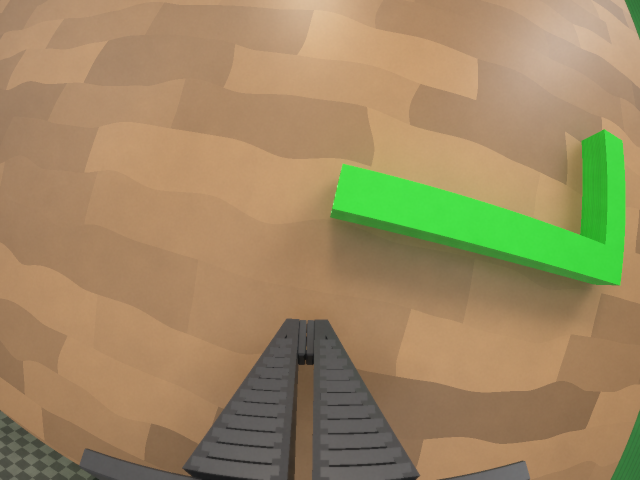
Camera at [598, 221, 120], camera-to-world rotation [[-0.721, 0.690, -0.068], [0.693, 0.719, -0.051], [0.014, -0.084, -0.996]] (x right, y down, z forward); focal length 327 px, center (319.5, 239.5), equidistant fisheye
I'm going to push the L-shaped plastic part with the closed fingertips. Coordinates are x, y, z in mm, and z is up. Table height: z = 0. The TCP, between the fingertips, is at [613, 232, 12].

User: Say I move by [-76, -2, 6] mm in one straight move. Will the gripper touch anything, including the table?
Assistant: Yes

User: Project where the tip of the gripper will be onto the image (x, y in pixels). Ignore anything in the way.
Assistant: [459, 164]
